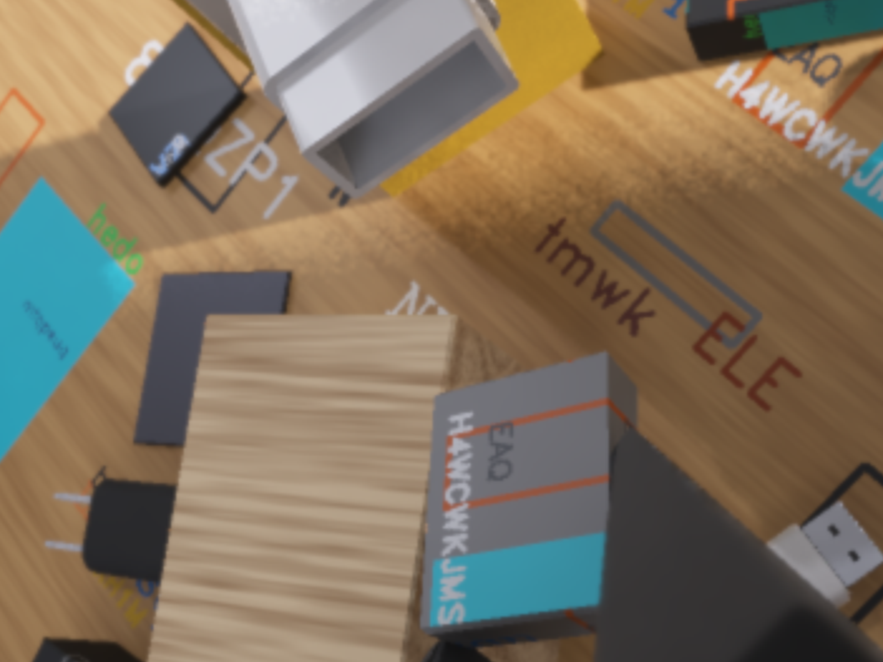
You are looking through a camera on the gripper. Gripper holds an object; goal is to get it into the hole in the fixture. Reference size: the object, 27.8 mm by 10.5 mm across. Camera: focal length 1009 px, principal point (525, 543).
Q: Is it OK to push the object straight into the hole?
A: No. Swing the object's rear end 22° to the right and 7° away from the viewer, pivoting on its leading end. Turn it 3° clockwise, as seen from its rear end. Move the object 2.3 mm toward the viewer. Then push it straight in.
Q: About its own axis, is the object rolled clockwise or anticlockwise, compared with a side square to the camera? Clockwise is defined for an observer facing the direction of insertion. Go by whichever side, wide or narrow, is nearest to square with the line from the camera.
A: anticlockwise
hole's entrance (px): (412, 119)
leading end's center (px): (534, 387)
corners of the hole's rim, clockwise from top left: (315, 153), (473, 40), (507, 86), (358, 189)
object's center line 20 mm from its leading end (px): (531, 514)
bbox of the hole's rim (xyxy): [315, 40, 507, 189]
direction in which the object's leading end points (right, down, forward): [0.02, -0.94, 0.35]
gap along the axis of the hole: 49.3 mm
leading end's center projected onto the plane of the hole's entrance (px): (419, 127)
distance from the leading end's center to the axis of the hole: 2.4 mm
